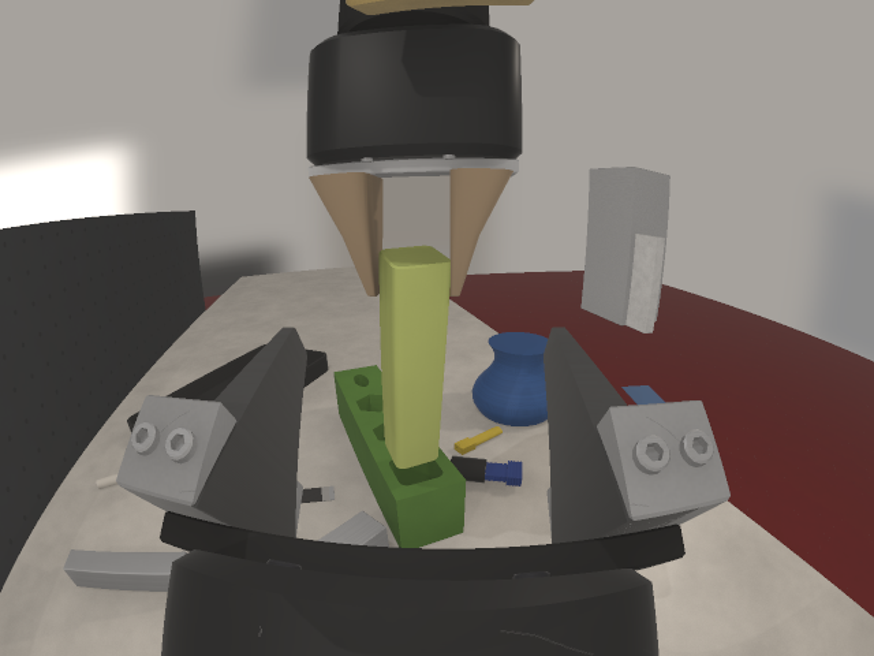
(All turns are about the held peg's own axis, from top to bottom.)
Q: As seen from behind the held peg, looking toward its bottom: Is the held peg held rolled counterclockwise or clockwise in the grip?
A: Counterclockwise
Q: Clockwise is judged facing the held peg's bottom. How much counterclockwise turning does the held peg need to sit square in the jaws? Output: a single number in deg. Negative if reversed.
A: 27.8
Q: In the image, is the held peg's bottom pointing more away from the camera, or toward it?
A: Away
